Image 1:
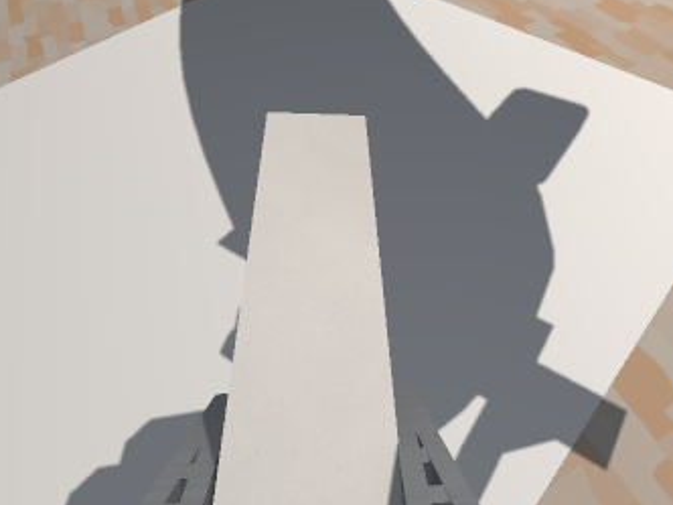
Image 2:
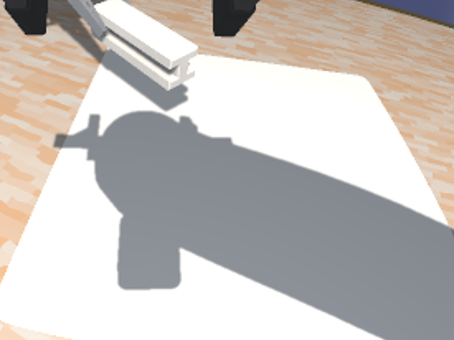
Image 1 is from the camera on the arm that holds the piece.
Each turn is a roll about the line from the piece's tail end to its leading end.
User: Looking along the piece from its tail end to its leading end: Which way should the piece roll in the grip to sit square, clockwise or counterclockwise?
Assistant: Counterclockwise

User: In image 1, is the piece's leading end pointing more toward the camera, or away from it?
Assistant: Away

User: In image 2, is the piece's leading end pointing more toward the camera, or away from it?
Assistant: Toward
